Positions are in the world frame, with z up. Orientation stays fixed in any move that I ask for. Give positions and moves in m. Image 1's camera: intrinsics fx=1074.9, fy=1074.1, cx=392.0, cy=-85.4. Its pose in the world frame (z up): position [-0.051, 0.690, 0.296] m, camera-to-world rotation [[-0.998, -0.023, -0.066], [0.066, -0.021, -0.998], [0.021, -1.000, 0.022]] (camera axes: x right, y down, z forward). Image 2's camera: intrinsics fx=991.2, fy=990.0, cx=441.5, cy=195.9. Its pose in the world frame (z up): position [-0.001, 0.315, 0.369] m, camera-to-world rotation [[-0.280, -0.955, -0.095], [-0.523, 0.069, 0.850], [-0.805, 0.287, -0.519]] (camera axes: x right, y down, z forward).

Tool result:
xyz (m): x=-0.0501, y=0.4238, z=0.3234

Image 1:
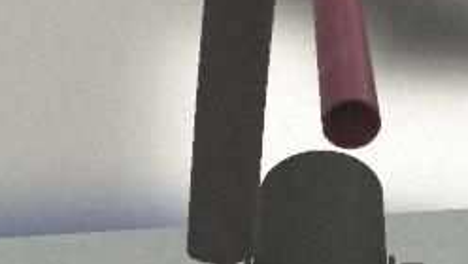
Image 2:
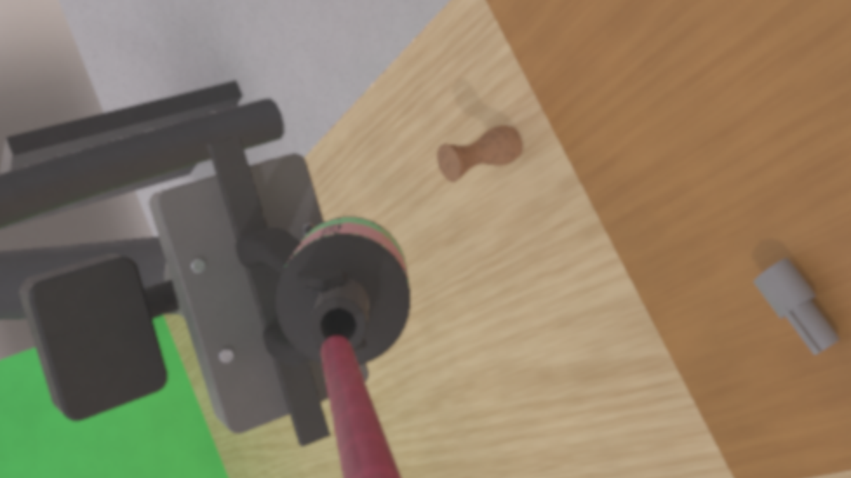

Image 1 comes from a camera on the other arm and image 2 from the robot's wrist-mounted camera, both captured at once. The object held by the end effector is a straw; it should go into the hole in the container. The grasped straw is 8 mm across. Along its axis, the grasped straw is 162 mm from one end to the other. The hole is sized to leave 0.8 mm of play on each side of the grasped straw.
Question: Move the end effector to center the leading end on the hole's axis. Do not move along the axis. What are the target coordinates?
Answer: x=-0.0462, y=0.4233, z=0.3225

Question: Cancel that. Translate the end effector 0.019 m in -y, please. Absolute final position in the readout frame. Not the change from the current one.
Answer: x=-0.0501, y=0.4048, z=0.3234
